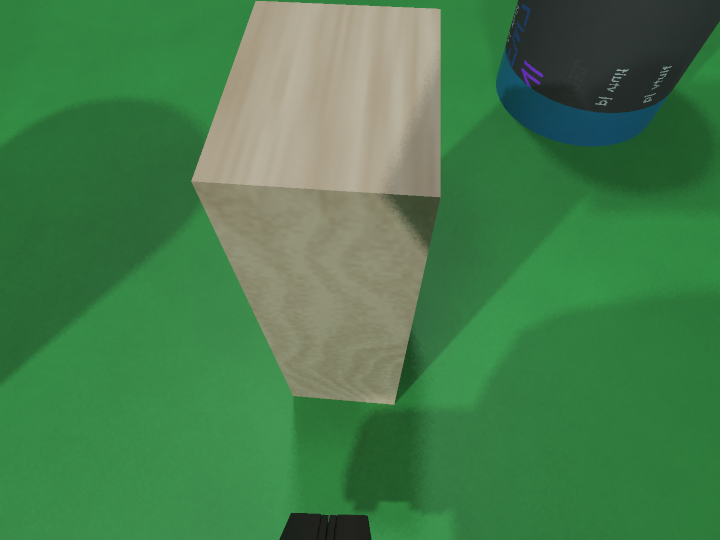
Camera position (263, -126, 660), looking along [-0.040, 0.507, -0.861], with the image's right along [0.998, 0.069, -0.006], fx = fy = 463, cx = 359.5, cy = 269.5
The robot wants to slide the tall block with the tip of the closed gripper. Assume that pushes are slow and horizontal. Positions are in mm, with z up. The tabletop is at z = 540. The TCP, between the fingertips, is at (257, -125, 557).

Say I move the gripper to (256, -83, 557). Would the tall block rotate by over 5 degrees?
No.
